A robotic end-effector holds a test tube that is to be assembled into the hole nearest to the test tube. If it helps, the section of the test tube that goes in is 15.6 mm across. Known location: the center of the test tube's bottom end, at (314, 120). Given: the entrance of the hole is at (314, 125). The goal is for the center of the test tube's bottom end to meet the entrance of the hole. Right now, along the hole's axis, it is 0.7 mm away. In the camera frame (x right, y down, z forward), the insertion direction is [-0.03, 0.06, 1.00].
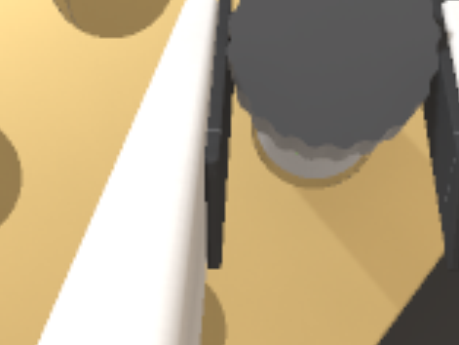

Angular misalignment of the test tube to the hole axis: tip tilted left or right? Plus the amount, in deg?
1° left
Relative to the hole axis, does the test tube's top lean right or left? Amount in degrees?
1° right
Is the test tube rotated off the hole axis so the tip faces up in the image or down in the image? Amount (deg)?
4° down
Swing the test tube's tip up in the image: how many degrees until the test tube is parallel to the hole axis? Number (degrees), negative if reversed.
4
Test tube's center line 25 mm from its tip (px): (321, 93)
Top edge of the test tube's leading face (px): (314, 68)
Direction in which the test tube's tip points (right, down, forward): [-0.04, 0.13, 0.99]
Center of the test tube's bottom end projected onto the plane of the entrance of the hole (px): (314, 120)
